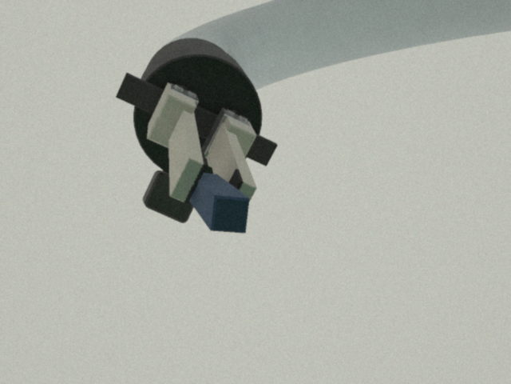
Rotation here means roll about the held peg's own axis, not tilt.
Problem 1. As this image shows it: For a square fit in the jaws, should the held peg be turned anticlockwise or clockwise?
clockwise
